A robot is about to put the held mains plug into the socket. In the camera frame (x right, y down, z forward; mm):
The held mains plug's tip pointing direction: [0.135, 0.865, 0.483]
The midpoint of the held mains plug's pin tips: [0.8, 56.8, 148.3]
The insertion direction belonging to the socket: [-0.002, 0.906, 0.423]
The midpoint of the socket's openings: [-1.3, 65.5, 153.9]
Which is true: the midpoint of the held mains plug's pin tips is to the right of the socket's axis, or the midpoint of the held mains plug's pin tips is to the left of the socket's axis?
Right
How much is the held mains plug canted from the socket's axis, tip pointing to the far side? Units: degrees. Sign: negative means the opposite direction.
4.1
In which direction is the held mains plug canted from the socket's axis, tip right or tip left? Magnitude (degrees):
7.9° right
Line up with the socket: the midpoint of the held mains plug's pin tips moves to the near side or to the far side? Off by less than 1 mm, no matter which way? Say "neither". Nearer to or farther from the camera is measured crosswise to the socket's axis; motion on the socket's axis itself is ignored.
Far side
